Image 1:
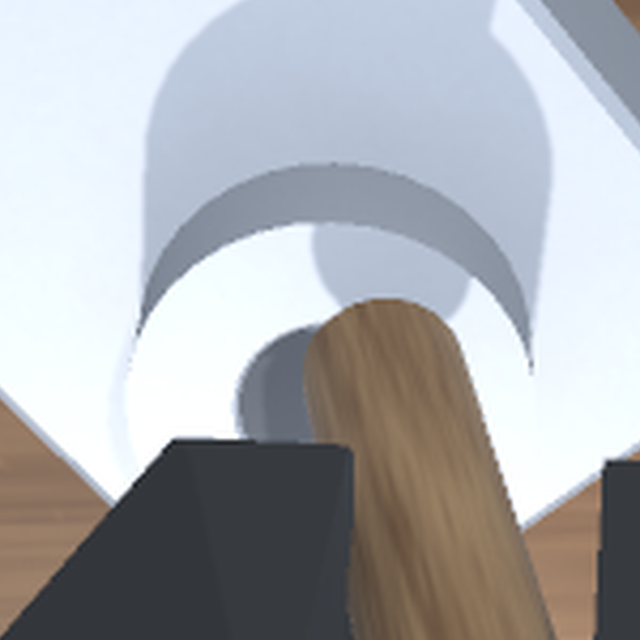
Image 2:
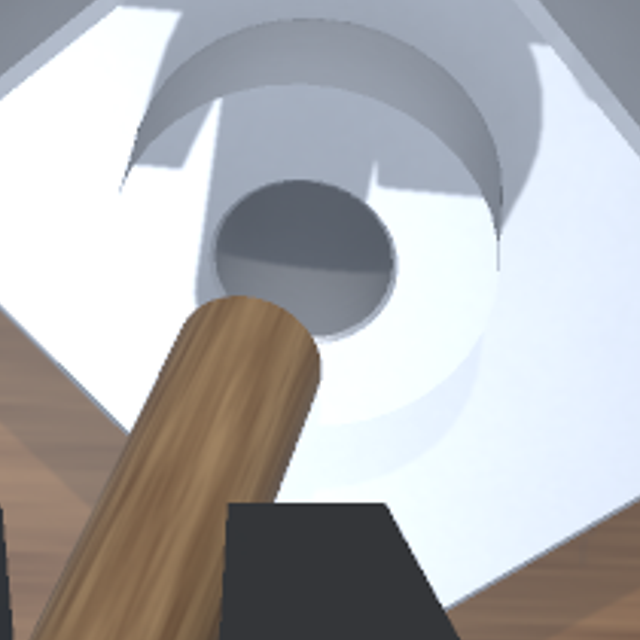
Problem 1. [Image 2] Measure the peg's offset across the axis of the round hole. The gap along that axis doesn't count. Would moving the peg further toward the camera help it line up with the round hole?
Yes
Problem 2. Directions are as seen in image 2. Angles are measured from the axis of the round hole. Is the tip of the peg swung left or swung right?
It's swung right.
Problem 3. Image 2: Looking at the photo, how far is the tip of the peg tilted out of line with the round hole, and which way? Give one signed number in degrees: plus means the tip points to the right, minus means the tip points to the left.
7°
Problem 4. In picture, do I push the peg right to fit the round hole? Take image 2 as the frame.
Yes
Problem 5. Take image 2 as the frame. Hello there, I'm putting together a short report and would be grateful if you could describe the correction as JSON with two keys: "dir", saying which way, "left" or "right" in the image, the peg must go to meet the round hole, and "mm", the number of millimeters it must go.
{"dir": "right", "mm": 2.0}
